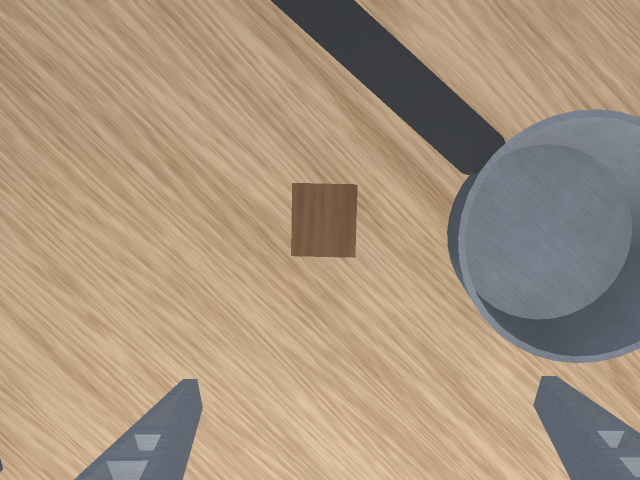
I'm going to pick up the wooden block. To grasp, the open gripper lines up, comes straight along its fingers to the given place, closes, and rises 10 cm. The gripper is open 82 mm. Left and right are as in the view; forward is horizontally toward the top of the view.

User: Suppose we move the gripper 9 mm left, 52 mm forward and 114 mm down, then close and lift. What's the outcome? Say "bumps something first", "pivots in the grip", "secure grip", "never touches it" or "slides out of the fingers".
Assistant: secure grip
